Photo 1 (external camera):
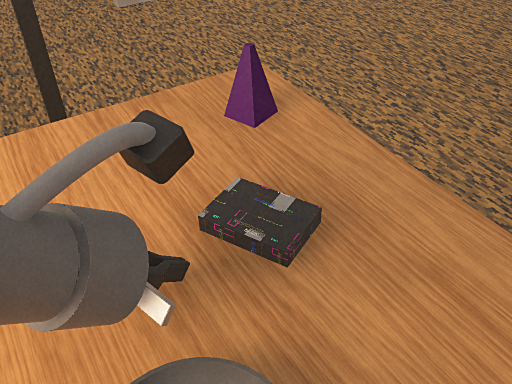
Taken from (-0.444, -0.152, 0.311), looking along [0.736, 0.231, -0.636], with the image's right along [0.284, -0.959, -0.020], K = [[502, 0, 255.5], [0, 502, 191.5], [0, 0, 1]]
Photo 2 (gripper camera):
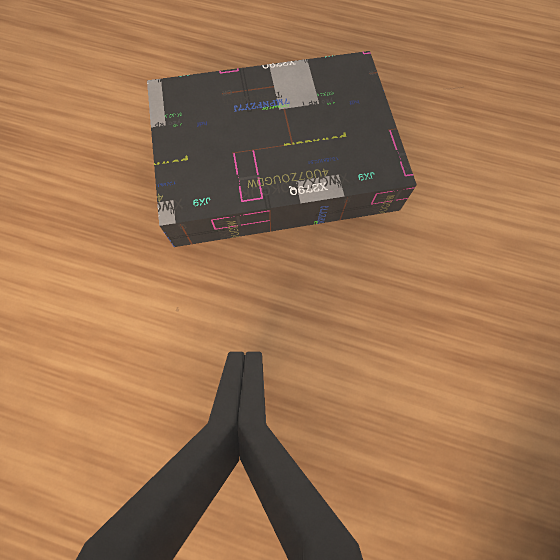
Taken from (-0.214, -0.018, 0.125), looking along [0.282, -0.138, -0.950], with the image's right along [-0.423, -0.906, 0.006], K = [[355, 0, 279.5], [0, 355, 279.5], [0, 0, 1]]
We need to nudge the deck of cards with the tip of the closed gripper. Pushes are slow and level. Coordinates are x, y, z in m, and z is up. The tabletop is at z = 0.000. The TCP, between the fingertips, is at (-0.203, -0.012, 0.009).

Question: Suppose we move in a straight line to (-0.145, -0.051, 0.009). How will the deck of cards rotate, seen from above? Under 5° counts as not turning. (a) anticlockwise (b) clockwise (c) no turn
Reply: c
